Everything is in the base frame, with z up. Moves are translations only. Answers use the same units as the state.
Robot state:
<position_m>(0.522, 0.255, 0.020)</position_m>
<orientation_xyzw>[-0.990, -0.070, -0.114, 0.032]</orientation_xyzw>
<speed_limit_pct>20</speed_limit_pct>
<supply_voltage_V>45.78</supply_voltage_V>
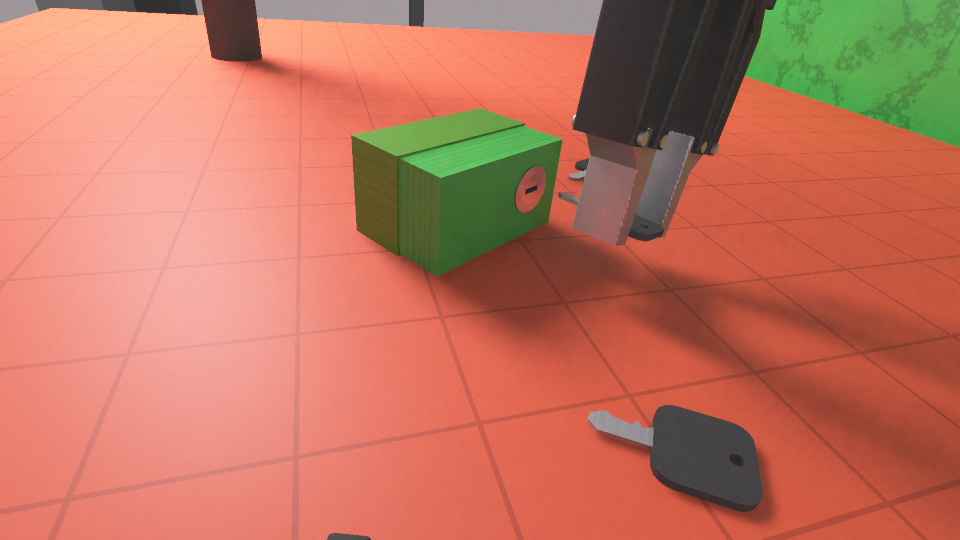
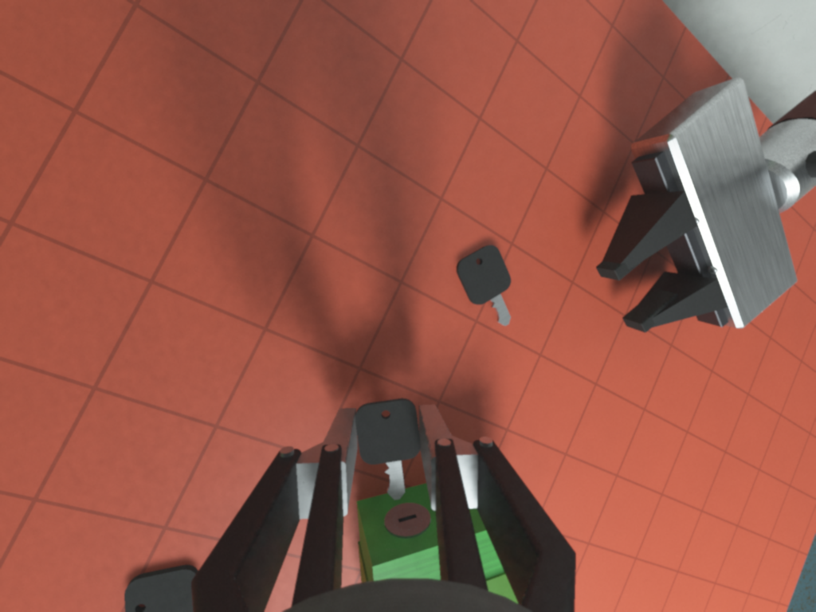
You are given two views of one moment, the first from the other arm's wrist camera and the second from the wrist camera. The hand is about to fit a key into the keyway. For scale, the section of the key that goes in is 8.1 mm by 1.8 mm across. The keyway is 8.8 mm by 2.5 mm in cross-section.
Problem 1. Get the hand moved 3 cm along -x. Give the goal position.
(0.492, 0.255, 0.020)
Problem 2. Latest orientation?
[-0.990, -0.070, -0.114, 0.032]
